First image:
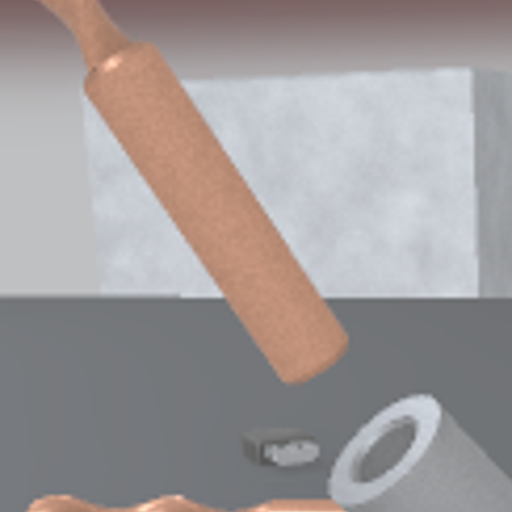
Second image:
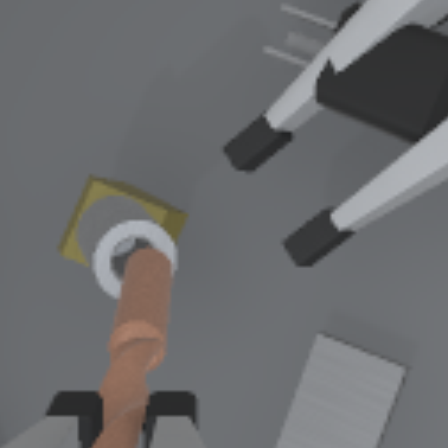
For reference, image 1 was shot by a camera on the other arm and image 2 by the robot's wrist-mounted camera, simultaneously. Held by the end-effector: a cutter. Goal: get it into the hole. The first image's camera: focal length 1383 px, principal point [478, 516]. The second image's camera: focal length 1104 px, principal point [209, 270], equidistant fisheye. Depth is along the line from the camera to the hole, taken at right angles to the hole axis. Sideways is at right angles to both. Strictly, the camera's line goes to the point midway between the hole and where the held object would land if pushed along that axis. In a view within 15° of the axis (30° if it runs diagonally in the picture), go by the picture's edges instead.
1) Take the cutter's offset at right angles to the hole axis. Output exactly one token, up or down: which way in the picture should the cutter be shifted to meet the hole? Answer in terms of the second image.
down
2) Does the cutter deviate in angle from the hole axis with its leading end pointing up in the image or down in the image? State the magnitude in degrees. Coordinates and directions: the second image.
up, 3°
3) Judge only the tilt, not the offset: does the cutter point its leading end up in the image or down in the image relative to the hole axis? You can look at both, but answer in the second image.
up
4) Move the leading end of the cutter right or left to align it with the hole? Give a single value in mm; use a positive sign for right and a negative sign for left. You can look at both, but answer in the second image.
0.2
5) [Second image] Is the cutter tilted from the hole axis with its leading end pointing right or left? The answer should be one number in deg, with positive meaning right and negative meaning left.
15
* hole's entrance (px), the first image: [383, 449]
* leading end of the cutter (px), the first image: [320, 366]
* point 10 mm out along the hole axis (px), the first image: [341, 407]
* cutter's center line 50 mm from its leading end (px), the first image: [113, 59]
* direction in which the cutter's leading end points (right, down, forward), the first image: [0.52, 0.79, 0.32]
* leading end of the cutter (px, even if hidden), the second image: [149, 268]
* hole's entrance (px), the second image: [135, 261]
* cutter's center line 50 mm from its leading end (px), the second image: [136, 349]
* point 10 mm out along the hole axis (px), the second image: [143, 272]
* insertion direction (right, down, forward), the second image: [-0.26, -0.28, 0.92]
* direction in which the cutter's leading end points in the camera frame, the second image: [0.00, -0.33, 0.94]
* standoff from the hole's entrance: 18.0 mm
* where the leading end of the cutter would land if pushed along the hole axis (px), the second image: [134, 249]
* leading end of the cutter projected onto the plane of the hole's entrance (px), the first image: [397, 445]
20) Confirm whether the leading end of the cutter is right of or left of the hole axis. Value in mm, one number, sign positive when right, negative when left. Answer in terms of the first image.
2.0
